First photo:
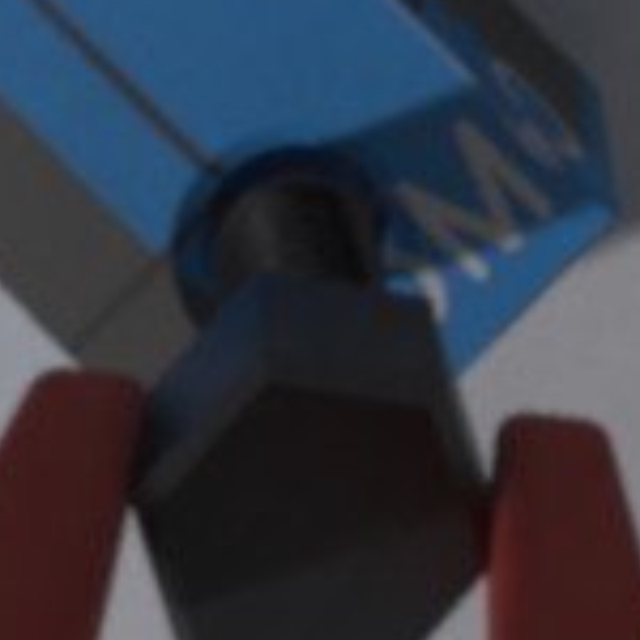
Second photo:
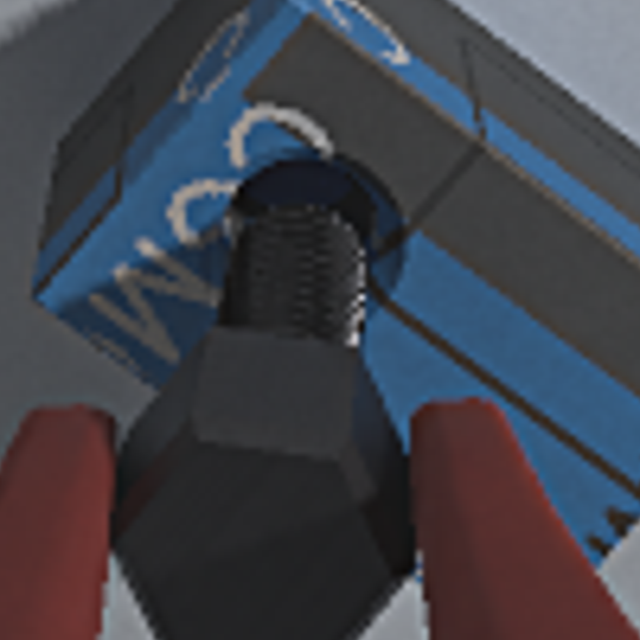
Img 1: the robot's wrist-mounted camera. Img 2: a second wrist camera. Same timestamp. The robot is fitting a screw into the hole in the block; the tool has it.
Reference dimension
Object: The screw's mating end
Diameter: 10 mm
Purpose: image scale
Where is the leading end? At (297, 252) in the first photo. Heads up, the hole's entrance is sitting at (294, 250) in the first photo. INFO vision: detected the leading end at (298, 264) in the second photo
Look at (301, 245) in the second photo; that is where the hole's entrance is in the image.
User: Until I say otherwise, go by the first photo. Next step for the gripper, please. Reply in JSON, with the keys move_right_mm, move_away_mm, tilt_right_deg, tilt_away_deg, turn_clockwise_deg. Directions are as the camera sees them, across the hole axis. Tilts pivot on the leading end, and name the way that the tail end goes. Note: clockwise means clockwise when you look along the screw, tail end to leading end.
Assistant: {"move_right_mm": -0.2, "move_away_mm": 0.5, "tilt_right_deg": -5, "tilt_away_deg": 0, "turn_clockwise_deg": 0}

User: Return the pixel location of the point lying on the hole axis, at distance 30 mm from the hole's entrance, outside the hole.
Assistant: (253, 499)

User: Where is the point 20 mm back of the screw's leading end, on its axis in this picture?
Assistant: (309, 413)

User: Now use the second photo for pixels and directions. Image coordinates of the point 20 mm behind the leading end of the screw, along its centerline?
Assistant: (274, 434)

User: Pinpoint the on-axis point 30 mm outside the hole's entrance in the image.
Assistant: (311, 516)

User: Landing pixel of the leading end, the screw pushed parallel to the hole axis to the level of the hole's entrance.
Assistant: (298, 252)

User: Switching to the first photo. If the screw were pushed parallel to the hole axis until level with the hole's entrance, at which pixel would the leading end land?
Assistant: (299, 241)
